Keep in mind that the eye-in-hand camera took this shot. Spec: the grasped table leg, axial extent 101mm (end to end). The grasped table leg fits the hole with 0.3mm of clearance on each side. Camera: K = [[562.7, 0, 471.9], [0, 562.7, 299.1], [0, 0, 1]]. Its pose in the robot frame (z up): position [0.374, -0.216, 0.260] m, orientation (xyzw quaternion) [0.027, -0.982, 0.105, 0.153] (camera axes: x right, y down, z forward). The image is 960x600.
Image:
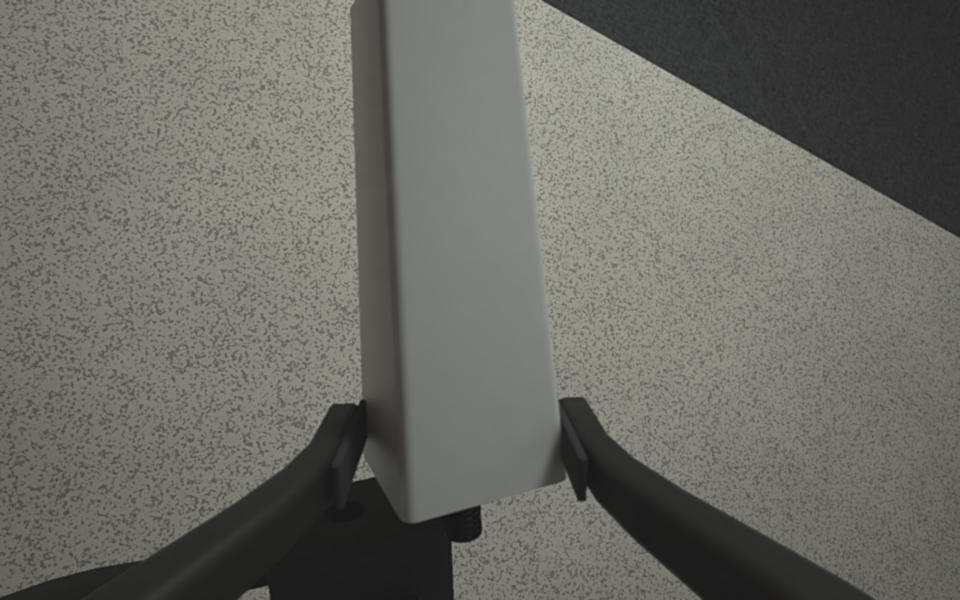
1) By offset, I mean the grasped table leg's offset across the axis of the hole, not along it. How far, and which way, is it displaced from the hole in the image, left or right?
24 mm right
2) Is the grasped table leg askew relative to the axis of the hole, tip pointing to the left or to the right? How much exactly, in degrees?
1° right
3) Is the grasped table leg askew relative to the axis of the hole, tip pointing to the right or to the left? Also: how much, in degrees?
1° right
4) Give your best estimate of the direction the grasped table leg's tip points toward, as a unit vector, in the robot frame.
[-0.19, 0.93, -0.32]
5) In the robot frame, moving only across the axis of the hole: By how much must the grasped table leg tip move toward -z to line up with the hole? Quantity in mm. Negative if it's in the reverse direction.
17
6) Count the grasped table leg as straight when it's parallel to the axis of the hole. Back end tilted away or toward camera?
away
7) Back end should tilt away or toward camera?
toward
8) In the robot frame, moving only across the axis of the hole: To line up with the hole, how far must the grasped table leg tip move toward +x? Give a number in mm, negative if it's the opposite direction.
22
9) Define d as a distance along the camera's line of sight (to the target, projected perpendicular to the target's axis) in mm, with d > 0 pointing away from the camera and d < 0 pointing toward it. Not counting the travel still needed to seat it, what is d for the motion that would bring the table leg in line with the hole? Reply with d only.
14
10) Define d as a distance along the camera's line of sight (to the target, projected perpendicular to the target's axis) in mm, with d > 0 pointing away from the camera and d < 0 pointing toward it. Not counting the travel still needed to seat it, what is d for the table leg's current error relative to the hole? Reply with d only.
-14
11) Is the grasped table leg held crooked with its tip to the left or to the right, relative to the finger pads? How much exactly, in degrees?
2° right
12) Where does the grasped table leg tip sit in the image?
[463, 532]
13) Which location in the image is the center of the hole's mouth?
[344, 511]
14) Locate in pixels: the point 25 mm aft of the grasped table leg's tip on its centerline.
[455, 413]
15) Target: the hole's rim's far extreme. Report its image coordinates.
[345, 501]
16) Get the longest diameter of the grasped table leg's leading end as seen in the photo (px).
38
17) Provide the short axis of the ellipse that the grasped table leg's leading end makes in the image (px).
21
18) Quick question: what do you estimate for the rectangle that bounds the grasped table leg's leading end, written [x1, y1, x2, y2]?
[444, 522, 482, 543]
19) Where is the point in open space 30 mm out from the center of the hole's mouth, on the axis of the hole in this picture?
[334, 379]
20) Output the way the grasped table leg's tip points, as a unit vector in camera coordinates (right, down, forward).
[0.06, 0.99, 0.15]
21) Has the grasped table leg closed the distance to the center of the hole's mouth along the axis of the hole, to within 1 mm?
yes
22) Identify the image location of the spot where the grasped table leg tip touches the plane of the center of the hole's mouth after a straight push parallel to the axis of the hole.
[463, 535]
